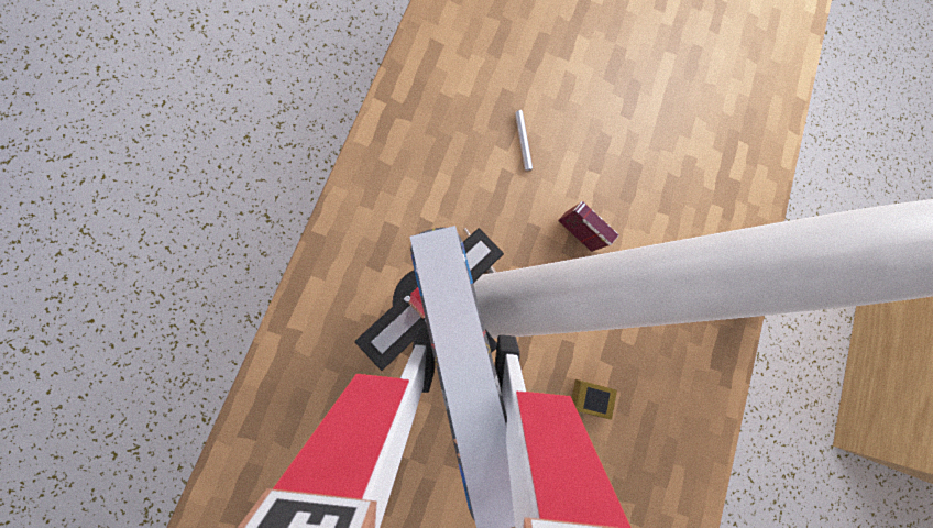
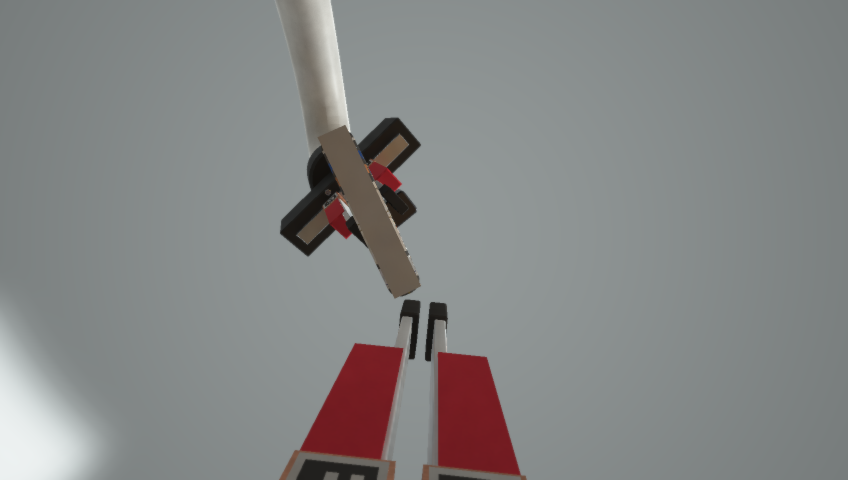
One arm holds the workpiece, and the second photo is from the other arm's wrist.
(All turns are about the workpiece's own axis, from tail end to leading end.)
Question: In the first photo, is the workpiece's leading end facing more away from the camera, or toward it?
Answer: Away

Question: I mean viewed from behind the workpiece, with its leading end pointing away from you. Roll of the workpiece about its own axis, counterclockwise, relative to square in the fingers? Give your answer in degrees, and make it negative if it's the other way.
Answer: 20

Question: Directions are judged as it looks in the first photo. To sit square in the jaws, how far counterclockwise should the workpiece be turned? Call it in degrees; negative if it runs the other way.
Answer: -20
